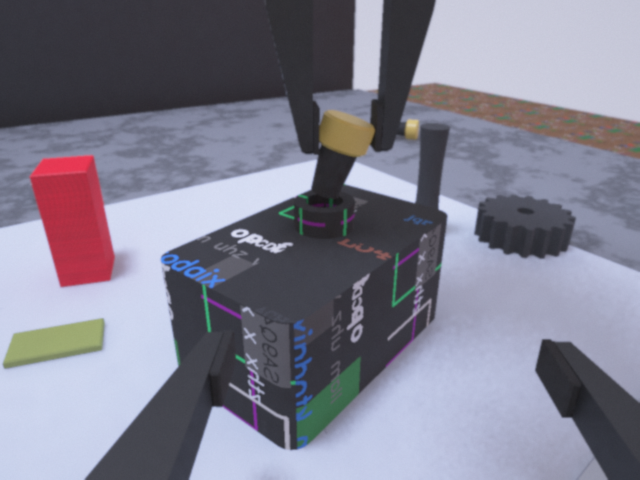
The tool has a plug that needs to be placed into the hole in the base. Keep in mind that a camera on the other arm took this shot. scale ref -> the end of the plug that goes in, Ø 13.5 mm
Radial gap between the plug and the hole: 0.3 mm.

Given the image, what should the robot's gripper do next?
Swing the plug's back end 18 degrees left and 2 degrees closer to the camera, pivoting on its bottom. Then push it straight in.
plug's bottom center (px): (324, 192)
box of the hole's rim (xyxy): [305, 193, 343, 207]
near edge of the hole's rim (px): (324, 207)
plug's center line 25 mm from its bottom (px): (347, 127)
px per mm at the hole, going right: 2.7
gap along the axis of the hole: 3.2 mm
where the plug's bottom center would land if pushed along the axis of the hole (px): (324, 200)
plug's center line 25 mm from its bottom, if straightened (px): (324, 124)
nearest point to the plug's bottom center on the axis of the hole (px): (324, 192)
